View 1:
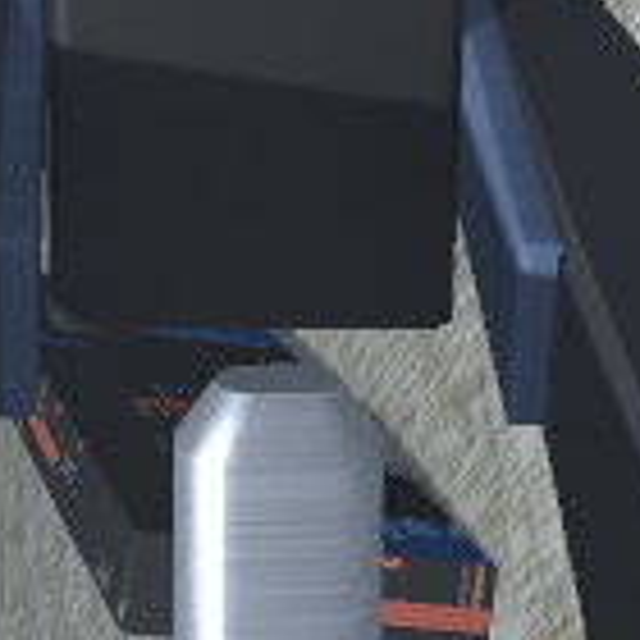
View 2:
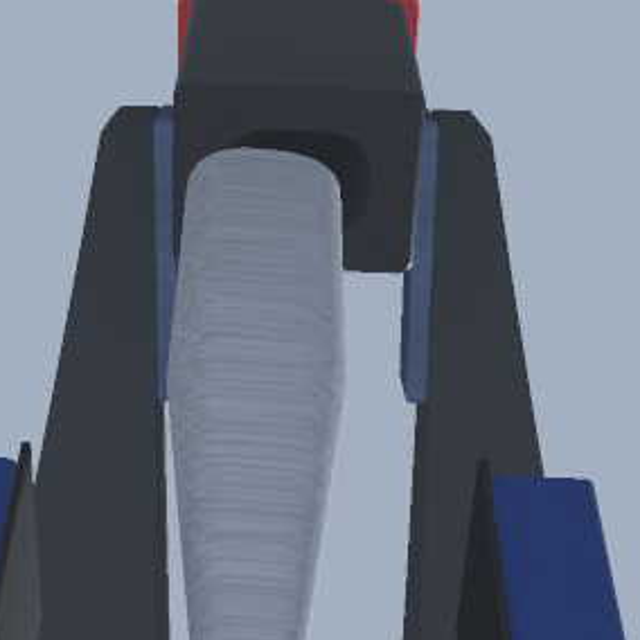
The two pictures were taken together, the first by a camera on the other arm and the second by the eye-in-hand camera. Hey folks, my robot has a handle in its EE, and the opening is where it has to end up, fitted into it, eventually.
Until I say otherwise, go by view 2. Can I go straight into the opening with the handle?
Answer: No. Swing the handle's back end 9 deg nearer to the camera, pivoting on its leading end. Turn it 3 deg anticlockwise, as seen from its back end. Move the handle 3.0 mm to the right and 4.6 mm further from the camera. Then slide it straight in.
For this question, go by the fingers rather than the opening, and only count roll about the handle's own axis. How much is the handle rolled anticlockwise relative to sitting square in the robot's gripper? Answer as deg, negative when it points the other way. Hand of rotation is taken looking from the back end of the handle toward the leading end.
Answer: -3
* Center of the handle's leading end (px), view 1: (278, 378)
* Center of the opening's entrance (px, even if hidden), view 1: (239, 257)
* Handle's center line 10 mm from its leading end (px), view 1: (277, 525)
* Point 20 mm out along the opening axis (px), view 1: (235, 538)
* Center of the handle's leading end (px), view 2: (264, 174)
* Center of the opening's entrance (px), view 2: (296, 181)
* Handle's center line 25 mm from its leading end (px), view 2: (259, 317)
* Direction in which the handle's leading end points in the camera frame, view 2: [0.01, -0.64, 0.77]
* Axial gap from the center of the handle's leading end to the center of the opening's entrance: 11.2 mm
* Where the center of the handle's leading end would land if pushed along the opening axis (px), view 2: (266, 136)
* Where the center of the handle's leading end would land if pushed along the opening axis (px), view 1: (281, 224)
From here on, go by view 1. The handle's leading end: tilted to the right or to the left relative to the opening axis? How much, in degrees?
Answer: Left, 1 deg
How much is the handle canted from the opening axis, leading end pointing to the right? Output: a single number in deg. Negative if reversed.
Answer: -1
